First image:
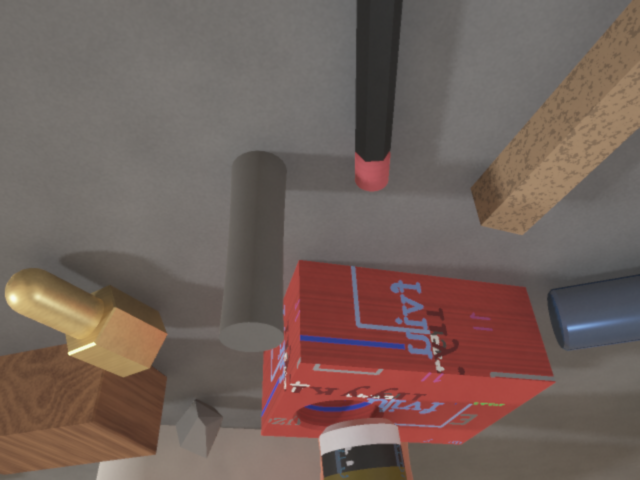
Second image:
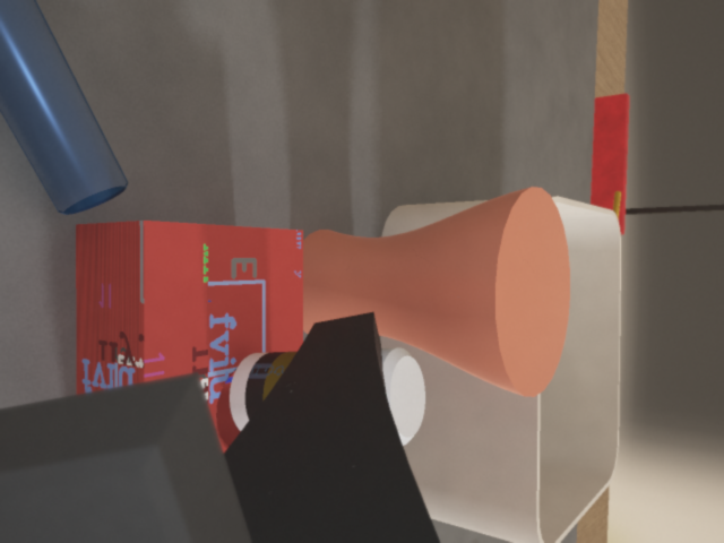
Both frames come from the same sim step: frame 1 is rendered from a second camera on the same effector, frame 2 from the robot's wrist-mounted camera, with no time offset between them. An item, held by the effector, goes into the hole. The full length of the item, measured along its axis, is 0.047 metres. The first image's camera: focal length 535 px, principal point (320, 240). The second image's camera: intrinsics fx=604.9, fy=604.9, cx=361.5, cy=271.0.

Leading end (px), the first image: (357, 425)
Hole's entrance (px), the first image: (338, 416)
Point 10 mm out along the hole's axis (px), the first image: (340, 451)
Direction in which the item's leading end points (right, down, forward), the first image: [-0.11, -0.86, 0.49]
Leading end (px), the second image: (253, 394)
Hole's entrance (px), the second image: (253, 407)
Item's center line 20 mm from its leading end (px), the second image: (312, 395)
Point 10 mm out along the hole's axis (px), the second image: (279, 412)
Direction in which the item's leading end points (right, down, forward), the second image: [-0.86, 0.09, 0.50]
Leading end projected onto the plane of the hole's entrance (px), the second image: (243, 393)
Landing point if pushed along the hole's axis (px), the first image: (356, 413)

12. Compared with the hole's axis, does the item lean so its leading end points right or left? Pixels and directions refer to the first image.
Left

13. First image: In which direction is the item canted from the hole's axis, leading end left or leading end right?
Left

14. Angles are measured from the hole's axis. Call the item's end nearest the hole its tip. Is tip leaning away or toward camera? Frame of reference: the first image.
toward

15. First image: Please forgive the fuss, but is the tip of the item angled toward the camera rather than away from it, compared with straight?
Yes

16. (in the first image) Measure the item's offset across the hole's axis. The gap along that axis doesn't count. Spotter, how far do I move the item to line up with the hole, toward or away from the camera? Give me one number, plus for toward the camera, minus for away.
-1.9 mm

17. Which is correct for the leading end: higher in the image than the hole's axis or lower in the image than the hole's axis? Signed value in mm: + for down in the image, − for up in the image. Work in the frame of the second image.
-3.2

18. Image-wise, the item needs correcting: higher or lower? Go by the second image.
Lower
